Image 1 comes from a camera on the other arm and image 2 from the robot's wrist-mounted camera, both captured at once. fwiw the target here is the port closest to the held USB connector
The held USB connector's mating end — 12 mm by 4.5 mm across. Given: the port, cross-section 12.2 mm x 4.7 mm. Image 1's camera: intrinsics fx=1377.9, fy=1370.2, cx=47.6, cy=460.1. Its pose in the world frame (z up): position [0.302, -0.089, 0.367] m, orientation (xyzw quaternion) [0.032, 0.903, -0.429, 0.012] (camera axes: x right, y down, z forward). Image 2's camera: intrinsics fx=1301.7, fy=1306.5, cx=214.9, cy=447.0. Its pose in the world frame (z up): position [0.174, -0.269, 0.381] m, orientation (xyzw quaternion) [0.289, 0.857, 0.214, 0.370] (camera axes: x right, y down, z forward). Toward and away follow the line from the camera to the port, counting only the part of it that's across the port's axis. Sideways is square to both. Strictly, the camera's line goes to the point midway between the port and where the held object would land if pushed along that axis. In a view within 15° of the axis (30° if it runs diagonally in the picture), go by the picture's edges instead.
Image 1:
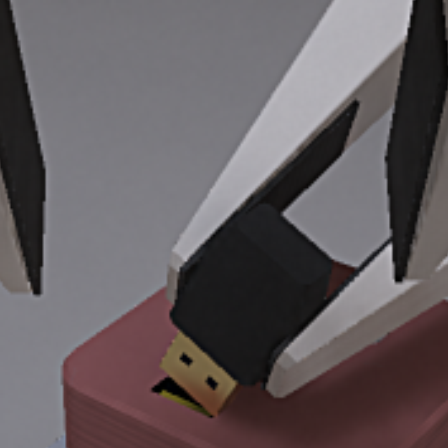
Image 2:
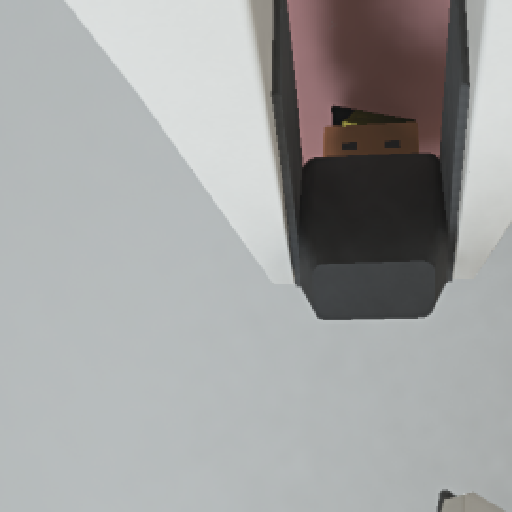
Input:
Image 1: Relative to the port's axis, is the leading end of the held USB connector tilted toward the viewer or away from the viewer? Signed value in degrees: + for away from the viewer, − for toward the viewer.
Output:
17
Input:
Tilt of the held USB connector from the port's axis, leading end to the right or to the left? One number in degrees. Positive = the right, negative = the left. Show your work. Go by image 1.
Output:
Leading end at [194, 385]
30 mm back along its center line: [272, 263]
If it were straight, that would be at [198, 213]
The difference has a component of 74.1 px to the right
At about 7.29 px/mm, that's 74.1 / 7.29 = 10.2 mm
Its tail end leans asin(10.2 / 30) = 20° that way, so its leading end points to the left
Answer: -20
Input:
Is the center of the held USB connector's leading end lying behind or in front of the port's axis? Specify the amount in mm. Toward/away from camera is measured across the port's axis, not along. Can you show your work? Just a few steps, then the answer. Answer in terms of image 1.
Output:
Image 1: leading end at [194, 385], port at [189, 396]
Image 2: leading end at [370, 139], port at [373, 129]
Let g be the gap along the axis, d the offset away from image 1's camera, and s the offset to the right in image 1
s ≈ 0.8 mm
In image 1 it looks 1.8 mm out along the axis: 0.8 g + 0.6 d = 1.8
In image 2 it looks 0.7 mm across the axis (down is positive): -0.98 d + 0.22 s = 0.7
Solving: g = 2.7 mm, d = -0.5 mm
Answer: 0.5 mm in front
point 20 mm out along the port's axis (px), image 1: [191, 287]
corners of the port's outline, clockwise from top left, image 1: [149, 389], [167, 376], [230, 403], [212, 418]
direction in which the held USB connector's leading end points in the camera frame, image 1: [-0.27, 0.51, 0.82]
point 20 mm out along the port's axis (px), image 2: [301, 199]
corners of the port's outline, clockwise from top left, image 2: [330, 104], [416, 119], [415, 153], [331, 137]
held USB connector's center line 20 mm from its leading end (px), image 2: [372, 222]
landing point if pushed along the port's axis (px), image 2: [379, 130]
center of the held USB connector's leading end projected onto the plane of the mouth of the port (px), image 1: [194, 399]
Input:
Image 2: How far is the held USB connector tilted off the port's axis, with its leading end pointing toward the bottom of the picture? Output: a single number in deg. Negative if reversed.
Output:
-20
